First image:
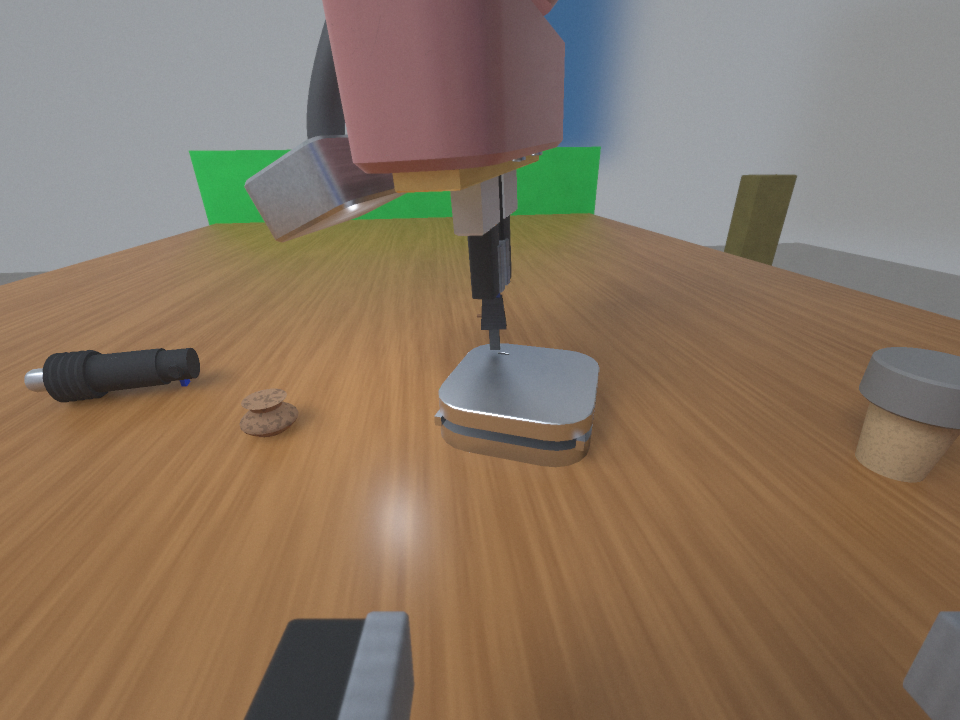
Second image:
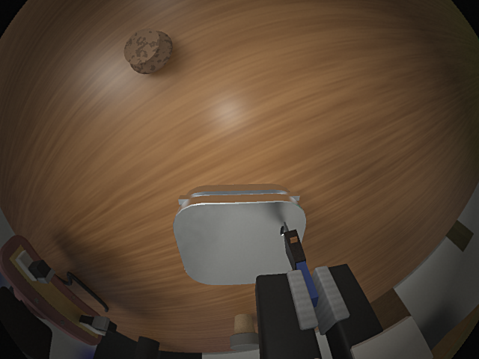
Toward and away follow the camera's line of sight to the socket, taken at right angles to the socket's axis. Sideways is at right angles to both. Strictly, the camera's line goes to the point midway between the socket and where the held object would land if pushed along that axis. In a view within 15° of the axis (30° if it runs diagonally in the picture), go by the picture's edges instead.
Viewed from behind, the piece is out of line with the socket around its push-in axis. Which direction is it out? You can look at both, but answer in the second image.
Counterclockwise

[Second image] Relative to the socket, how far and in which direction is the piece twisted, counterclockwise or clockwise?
It's twisted 13° counterclockwise.

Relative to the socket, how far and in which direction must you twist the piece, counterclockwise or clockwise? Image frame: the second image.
Twist it 13° clockwise.

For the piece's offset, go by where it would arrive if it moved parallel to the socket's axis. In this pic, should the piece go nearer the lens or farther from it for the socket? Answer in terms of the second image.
Farther

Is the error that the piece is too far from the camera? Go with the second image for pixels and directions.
No

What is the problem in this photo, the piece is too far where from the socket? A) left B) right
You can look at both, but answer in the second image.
B

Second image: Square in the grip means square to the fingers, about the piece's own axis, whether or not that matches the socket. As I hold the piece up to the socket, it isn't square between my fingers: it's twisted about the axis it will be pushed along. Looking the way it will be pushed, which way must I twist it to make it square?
Clockwise

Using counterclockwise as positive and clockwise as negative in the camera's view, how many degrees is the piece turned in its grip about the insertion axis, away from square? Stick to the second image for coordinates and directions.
+13°

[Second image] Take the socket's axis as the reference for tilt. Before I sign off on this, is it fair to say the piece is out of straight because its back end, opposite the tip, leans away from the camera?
No

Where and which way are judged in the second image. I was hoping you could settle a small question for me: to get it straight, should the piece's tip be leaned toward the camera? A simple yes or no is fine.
Yes

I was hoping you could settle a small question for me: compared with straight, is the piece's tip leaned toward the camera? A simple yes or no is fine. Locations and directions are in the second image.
No

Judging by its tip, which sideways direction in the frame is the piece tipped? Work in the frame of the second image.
Right

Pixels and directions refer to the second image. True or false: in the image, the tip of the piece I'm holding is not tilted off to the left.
True
